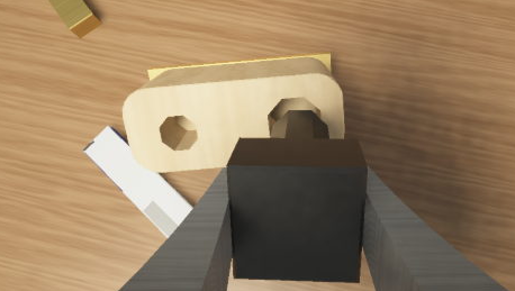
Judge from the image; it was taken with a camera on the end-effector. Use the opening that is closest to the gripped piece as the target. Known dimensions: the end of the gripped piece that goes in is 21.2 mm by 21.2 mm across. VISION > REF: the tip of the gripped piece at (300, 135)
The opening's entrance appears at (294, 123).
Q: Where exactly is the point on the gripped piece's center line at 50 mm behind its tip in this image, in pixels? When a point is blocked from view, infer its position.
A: (297, 200)

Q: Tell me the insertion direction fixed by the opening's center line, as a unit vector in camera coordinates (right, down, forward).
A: [-0.02, -0.33, 0.95]

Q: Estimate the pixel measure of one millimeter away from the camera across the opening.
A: 2.3

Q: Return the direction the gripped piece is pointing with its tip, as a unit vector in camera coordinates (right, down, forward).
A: [0.06, -0.33, 0.94]

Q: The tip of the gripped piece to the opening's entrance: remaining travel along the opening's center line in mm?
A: 8 mm

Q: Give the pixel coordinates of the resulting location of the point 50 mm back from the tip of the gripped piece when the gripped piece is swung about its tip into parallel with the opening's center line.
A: (310, 200)

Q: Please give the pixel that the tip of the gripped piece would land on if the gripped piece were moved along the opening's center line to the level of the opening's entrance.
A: (299, 127)

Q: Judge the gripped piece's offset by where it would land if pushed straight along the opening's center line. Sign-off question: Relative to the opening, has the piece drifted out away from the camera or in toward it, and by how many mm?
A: Out away from the camera, 2 mm

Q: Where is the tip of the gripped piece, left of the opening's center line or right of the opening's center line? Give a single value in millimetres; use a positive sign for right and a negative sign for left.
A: 1

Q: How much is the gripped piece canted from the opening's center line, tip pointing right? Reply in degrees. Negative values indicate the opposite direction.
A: 4

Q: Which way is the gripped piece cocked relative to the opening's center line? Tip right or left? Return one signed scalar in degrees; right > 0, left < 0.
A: 4
